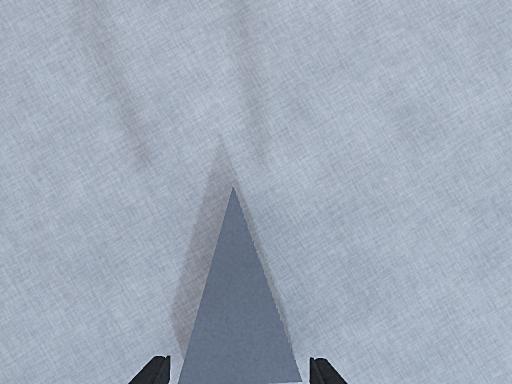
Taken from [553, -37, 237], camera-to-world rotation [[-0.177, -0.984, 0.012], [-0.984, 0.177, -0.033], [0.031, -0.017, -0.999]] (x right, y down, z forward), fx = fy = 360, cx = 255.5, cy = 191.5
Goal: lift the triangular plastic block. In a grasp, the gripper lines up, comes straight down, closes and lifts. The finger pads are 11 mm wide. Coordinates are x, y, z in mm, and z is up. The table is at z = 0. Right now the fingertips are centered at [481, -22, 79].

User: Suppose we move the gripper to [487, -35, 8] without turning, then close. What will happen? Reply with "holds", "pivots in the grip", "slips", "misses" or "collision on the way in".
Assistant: collision on the way in
